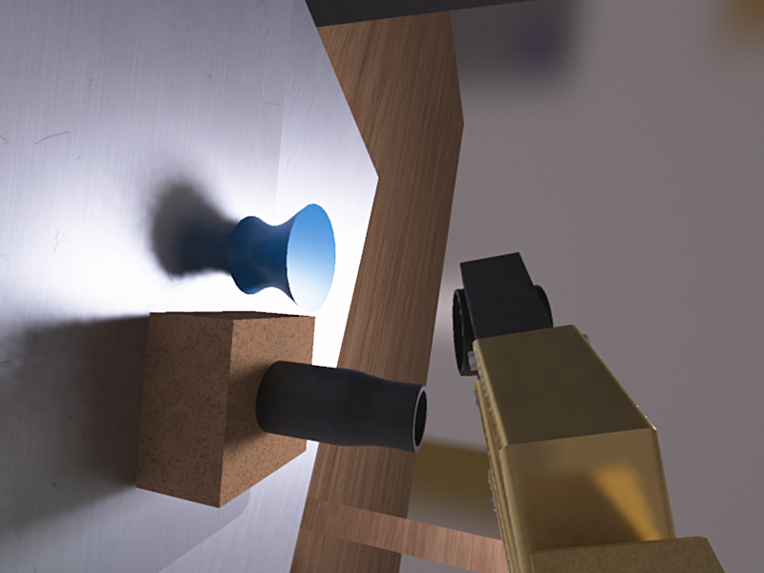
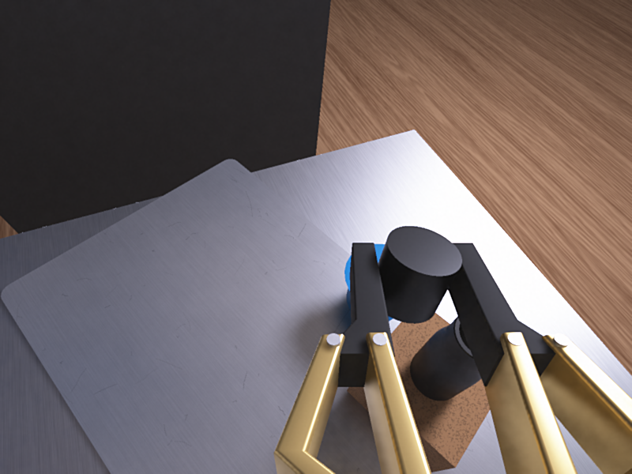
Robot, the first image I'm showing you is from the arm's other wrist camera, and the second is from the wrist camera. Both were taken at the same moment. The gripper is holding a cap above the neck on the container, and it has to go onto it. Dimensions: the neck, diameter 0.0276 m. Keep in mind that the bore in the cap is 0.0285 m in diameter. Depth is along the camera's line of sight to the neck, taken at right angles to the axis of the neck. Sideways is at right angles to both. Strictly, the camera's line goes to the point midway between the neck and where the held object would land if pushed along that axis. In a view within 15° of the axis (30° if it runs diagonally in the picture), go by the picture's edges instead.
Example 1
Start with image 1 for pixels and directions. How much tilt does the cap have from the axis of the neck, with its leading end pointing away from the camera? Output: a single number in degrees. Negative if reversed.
-14
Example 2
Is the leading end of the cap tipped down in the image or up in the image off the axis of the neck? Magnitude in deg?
Down, 9°
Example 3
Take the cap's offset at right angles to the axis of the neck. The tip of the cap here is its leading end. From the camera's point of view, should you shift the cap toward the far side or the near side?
The far side
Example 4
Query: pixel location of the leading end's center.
[457, 332]
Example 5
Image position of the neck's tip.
[420, 418]
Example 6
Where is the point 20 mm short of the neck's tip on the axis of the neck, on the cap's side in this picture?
[469, 425]
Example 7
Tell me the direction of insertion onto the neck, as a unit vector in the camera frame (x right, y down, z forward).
[-0.95, -0.06, 0.30]
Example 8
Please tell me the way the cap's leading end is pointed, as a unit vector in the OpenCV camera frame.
[-1.00, 0.05, 0.04]
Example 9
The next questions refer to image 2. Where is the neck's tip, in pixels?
[482, 334]
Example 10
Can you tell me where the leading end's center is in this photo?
[402, 296]
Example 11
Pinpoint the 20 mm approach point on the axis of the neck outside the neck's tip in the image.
[501, 318]
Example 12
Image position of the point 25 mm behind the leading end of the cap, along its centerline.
[420, 256]
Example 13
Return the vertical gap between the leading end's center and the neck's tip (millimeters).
15.6 mm
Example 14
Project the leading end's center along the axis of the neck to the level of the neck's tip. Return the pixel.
[394, 310]
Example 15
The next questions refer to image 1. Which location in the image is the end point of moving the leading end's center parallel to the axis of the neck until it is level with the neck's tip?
[415, 328]
